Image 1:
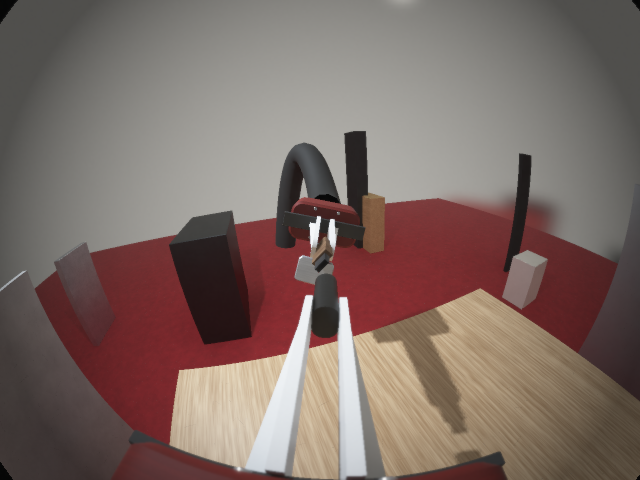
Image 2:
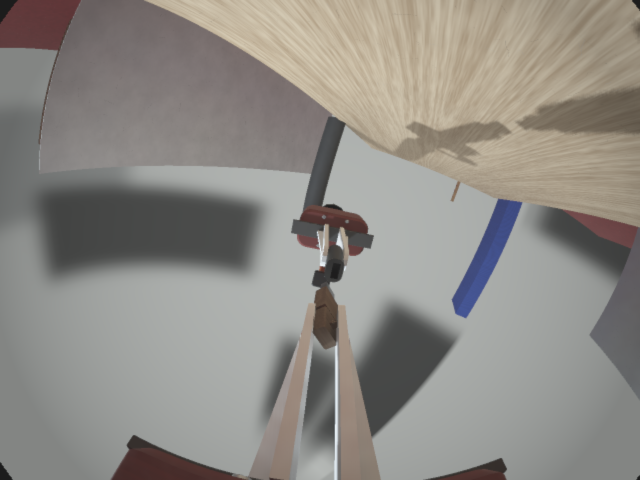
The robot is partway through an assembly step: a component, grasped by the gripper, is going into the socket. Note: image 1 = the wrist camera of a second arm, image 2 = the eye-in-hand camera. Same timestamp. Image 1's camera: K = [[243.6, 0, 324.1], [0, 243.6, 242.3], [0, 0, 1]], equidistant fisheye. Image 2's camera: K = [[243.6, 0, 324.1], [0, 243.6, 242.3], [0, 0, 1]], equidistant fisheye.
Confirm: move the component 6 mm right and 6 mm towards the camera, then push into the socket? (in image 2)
Not yet. Roll the component 40 deg clockwise, as seen from its tail end. Then make that move, and push it straight in.
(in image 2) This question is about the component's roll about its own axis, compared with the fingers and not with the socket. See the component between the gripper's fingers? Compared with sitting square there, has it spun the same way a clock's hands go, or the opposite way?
It has spun the opposite way to a clock's hands, by 31°.
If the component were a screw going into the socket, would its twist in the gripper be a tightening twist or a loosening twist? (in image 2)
It would be a loosening twist of 31 degrees.
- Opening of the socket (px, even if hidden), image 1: x=327, y=287
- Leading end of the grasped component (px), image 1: x=321, y=266
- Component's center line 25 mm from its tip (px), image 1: x=322, y=256
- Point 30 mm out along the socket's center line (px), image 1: x=327, y=271
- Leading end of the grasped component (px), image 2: x=327, y=289
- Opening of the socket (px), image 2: x=335, y=271
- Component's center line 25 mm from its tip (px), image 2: x=326, y=304
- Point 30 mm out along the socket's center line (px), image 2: x=335, y=285
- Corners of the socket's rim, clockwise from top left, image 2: x=333, y=262, x=341, y=264, x=337, y=279, x=329, y=277
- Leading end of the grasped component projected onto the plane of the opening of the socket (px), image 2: x=328, y=276
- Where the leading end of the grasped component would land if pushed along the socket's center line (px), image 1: x=321, y=278
